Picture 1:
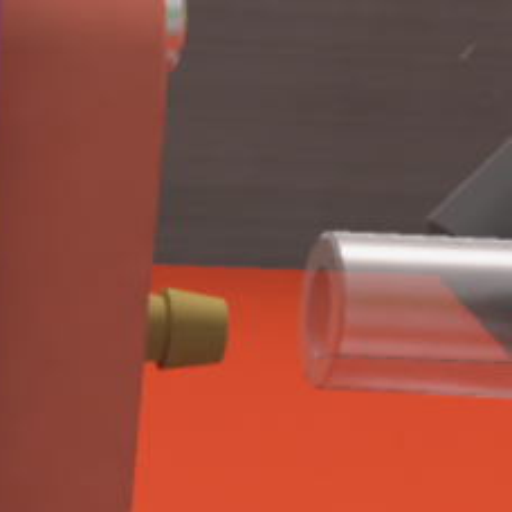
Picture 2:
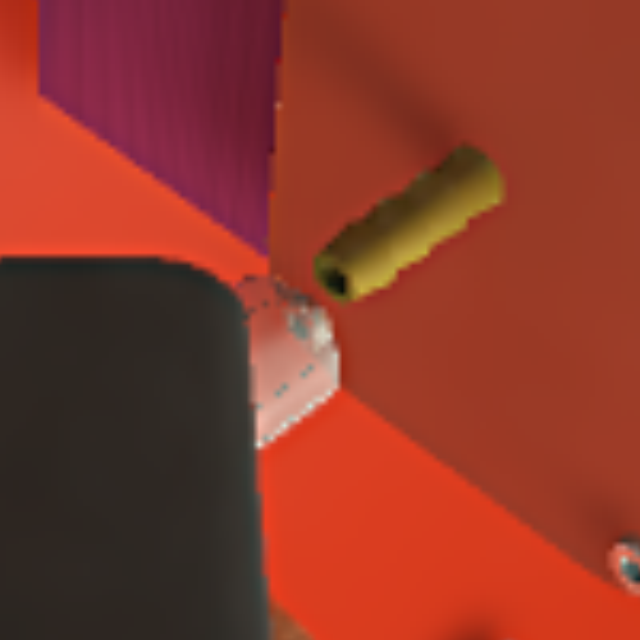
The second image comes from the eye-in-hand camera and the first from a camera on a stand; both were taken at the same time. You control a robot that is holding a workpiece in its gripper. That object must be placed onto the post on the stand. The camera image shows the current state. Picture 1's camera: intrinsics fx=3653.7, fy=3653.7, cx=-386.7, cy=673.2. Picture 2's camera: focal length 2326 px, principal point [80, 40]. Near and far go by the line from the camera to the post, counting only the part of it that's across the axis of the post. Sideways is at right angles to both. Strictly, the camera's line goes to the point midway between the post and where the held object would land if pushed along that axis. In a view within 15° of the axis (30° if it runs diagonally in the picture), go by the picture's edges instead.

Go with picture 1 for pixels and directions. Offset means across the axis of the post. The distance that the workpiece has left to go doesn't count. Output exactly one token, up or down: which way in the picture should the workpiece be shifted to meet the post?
down
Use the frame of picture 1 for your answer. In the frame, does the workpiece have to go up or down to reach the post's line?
It has to go down in the frame.
